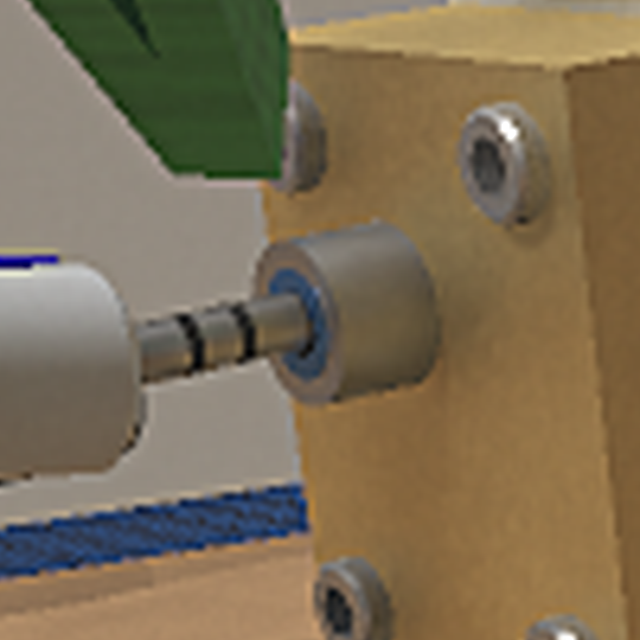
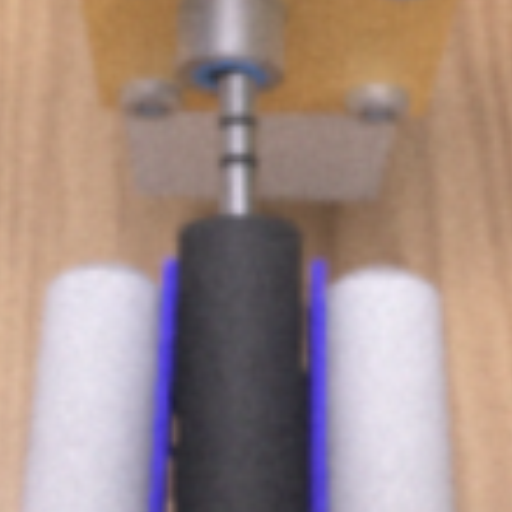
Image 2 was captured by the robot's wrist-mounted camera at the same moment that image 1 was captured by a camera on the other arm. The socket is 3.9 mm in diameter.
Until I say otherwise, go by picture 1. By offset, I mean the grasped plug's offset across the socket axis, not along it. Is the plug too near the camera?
Yes
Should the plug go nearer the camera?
No
